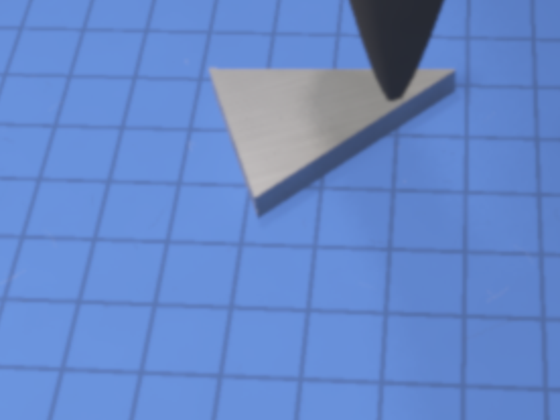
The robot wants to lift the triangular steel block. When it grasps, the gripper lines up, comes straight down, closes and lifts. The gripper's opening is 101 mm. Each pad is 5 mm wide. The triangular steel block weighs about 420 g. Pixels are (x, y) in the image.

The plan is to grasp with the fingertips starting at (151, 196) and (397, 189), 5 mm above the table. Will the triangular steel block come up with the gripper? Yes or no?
No
